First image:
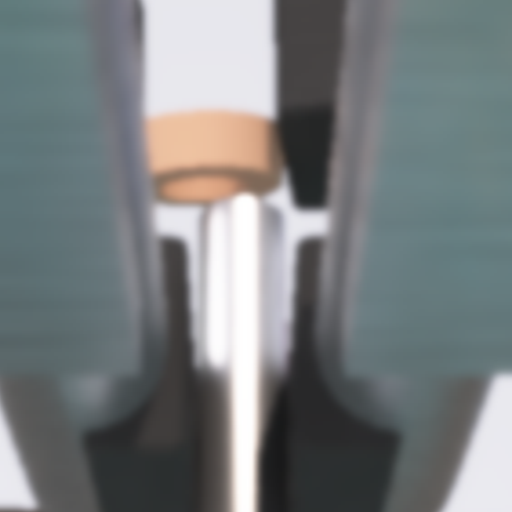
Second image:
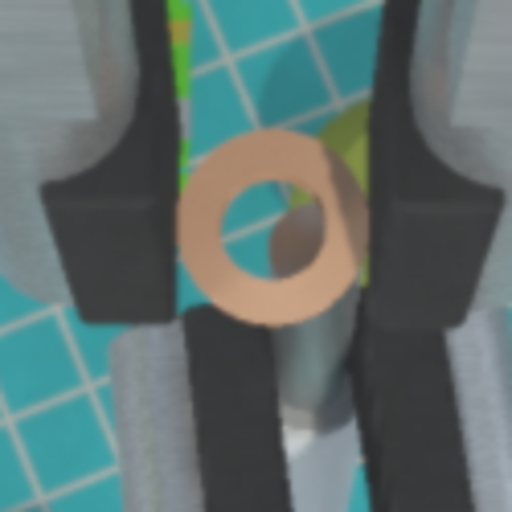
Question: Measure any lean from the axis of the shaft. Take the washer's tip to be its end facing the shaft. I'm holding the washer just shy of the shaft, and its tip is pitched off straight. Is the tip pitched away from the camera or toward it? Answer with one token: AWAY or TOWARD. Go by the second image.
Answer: AWAY
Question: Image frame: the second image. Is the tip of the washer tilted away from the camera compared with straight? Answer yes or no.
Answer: yes
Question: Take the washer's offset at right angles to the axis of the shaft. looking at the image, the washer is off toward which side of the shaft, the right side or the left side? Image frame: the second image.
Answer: the left side
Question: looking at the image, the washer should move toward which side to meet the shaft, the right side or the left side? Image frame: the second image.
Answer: the right side
